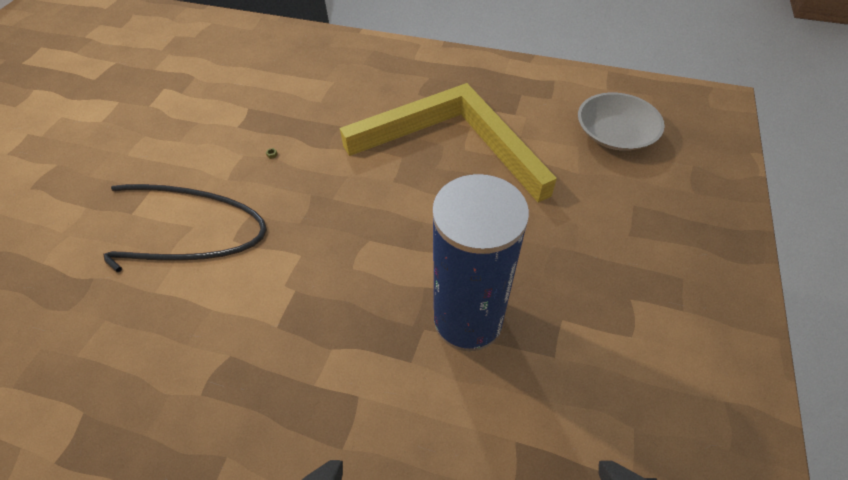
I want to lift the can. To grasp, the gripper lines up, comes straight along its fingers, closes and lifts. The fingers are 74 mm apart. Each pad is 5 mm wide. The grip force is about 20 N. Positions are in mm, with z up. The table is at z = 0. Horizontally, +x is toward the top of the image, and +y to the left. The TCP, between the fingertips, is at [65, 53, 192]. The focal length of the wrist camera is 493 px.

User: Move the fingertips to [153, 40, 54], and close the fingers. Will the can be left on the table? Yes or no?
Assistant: Yes

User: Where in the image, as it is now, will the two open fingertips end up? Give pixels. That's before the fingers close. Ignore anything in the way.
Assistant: [411, 360] and [530, 360]

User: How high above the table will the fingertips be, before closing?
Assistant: 54 mm
